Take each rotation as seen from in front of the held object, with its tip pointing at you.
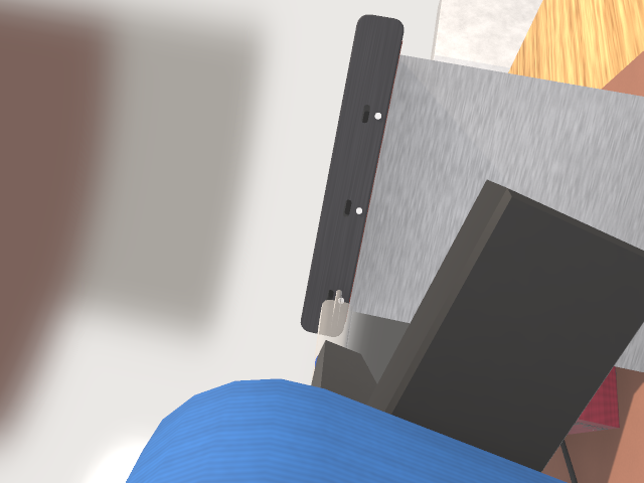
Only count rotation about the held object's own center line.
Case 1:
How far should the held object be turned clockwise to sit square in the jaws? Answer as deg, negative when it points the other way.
-14
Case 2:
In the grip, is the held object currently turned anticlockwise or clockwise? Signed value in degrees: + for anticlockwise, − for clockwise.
-14
